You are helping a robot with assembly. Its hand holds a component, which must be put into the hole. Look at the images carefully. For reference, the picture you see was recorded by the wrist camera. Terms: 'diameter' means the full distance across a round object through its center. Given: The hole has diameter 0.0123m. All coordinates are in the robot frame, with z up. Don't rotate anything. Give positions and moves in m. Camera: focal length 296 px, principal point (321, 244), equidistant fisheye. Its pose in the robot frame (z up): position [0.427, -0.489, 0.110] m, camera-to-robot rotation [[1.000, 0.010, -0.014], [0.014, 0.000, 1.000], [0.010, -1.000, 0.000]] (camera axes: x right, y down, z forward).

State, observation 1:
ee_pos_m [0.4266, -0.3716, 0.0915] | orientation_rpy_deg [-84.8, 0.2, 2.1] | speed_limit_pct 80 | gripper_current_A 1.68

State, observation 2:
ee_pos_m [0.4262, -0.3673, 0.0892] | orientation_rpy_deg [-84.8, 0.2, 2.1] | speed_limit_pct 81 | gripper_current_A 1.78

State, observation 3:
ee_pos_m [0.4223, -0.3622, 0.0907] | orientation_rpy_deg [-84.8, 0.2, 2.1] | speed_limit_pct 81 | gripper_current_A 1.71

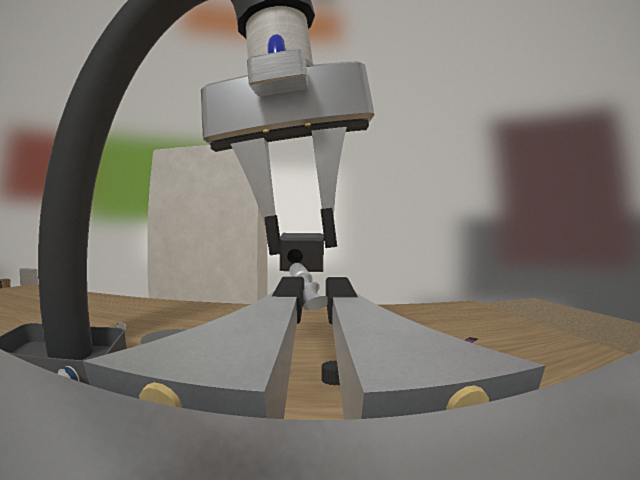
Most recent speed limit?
81%
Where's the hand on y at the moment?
-0.3622
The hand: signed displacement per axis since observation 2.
[-0.0039, 0.0051, 0.0015]
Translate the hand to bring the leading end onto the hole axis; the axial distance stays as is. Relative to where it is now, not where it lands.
[-0.0035, -0.0007, 0.0035]
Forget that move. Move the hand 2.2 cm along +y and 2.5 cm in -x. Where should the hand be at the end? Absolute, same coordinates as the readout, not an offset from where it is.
[0.3973, -0.3402, 0.0907]
